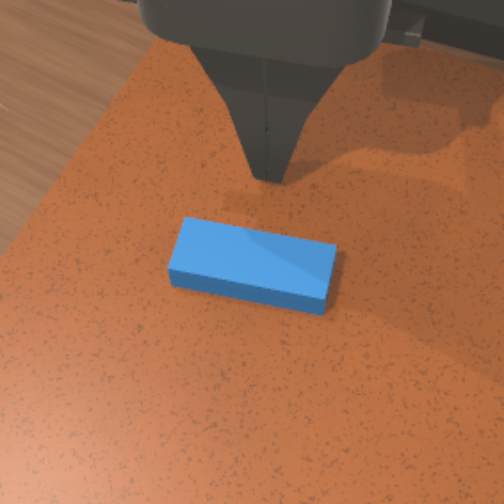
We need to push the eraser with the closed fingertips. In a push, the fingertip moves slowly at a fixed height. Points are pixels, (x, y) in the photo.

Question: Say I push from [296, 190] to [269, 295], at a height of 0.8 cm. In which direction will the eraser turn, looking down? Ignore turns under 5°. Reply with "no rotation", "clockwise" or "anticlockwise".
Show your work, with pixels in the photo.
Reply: In the photo, it goes mostly down.
The center of mass is at [253, 265].
The push's line passes right of the center of mass.
Pushing down, right of the center of mass, turns it clockwise.
Answer: clockwise
